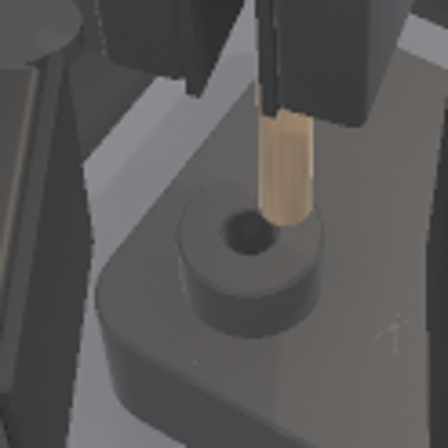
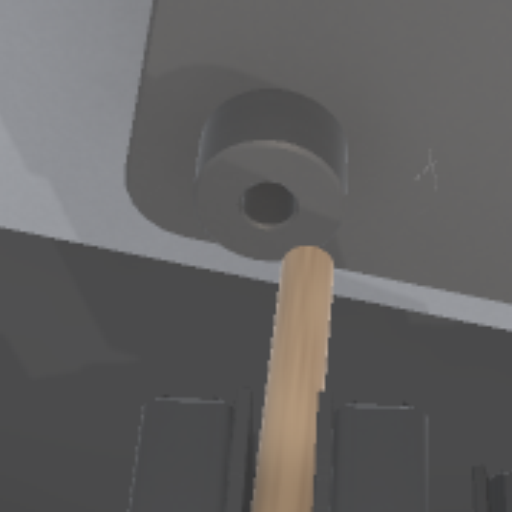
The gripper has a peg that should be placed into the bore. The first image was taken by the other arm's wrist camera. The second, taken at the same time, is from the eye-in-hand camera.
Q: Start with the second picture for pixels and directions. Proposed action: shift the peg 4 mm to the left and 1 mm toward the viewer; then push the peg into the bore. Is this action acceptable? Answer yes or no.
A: No. Swing the peg's tail end 5.3° away from the viewer, pivoting on its tip. Then make that move, and slide it straight in.
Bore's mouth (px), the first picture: (250, 231)
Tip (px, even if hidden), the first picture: (285, 209)
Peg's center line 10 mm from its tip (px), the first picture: (285, 133)
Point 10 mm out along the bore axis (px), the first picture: (246, 168)
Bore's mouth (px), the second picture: (268, 206)
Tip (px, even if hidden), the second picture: (308, 264)
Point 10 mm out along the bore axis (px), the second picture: (261, 279)
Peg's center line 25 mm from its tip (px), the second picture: (288, 456)
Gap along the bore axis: 7 mm
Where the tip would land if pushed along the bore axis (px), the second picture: (311, 215)
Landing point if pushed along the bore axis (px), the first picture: (286, 250)
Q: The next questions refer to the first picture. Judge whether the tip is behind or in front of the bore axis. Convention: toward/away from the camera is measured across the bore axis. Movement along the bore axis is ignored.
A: In front
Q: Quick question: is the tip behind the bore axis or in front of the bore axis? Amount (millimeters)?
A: In front, 2 mm
